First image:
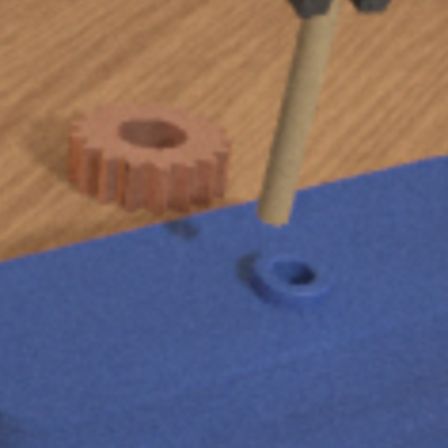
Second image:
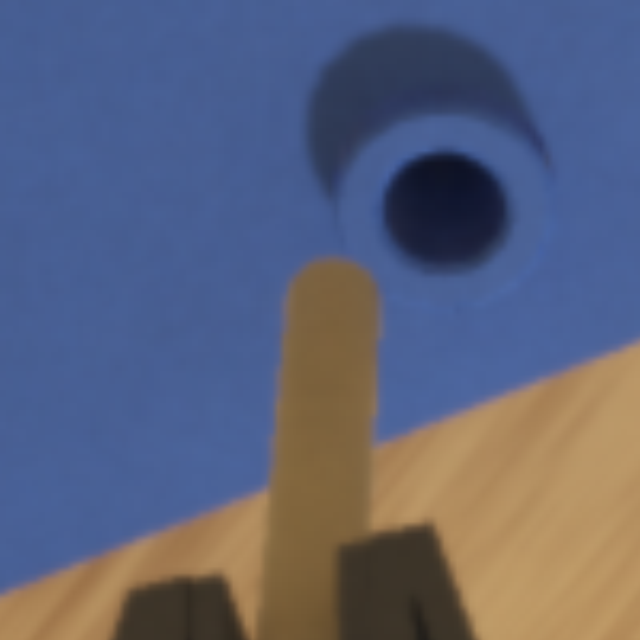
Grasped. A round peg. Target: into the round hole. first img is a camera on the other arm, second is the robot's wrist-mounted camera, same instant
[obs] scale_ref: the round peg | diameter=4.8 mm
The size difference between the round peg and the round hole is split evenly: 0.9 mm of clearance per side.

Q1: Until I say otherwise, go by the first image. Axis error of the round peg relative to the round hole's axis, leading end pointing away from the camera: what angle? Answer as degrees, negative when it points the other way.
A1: 0

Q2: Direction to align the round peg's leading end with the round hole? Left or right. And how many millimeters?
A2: 5 mm right

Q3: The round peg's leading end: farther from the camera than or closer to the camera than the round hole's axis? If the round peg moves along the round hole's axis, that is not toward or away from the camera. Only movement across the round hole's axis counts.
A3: closer

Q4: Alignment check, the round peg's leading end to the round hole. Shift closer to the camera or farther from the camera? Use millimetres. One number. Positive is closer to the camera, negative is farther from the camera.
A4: -3
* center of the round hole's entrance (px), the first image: (293, 269)
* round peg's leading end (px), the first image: (271, 215)
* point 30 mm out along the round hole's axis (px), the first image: (339, 93)
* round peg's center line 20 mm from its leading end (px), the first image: (301, 95)
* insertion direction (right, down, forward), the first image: [-0.21, 0.83, 0.51]
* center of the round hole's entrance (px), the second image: (443, 211)
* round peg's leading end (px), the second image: (333, 300)
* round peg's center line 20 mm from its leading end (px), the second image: (321, 476)
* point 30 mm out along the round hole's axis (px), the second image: (443, 470)
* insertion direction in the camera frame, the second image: [0.04, -0.49, 0.87]
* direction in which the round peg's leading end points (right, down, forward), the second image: [0.04, -0.48, 0.87]
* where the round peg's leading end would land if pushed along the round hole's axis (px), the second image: (337, 224)
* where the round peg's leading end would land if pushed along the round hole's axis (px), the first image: (258, 271)
